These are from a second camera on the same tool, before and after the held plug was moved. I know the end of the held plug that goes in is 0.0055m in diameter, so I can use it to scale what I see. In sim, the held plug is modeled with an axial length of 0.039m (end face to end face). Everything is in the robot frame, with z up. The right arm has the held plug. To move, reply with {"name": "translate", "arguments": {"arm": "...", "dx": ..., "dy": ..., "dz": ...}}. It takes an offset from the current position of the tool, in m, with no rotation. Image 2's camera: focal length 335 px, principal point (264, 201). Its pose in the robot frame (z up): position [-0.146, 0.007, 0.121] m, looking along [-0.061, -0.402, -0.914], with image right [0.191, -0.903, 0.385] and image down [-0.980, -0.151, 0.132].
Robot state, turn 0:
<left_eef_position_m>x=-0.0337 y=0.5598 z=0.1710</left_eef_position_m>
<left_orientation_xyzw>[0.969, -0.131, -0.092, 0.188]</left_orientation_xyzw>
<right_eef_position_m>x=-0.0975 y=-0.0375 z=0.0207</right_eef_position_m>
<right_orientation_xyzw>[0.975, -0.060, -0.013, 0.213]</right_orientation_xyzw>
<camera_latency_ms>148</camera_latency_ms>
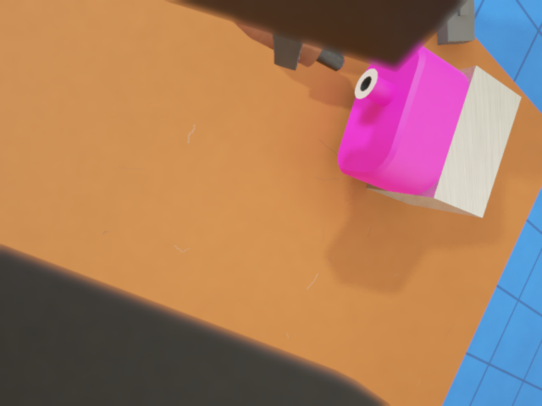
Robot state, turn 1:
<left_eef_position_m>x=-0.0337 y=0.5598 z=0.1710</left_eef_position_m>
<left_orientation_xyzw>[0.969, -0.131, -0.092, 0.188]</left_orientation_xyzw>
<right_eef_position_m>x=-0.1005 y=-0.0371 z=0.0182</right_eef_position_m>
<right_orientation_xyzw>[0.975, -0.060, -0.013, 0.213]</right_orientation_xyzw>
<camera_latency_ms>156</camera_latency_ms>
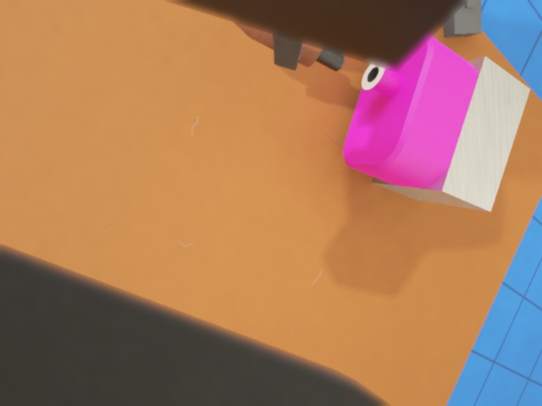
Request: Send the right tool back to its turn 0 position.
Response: {"name": "translate", "arguments": {"arm": "right", "dx": 0.0030, "dy": -0.0004, "dz": 0.0025}}
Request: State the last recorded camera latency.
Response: 156 ms
